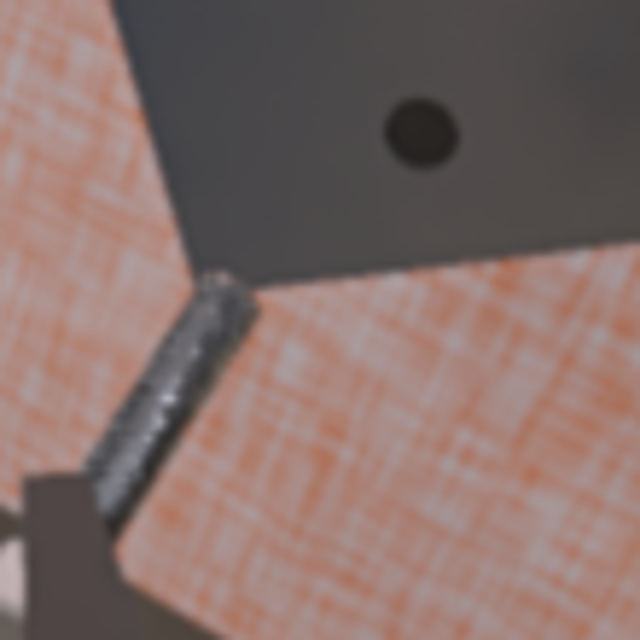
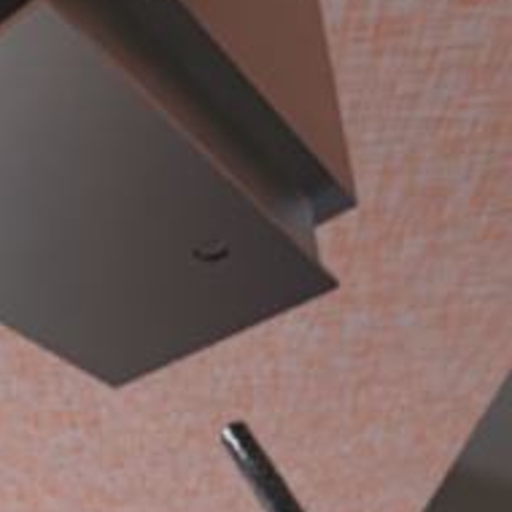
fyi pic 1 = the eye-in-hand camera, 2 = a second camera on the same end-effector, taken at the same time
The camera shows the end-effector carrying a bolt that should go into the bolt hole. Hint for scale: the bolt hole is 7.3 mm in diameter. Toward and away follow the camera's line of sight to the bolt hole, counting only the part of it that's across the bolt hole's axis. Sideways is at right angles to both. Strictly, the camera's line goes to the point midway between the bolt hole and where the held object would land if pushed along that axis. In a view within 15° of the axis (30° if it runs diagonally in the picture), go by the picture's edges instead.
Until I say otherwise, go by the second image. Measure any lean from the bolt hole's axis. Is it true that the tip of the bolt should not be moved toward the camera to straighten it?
No

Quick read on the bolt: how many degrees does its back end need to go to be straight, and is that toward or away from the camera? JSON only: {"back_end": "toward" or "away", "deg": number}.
{"back_end": "away", "deg": 4}

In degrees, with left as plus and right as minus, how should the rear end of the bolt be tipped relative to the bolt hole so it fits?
+23°
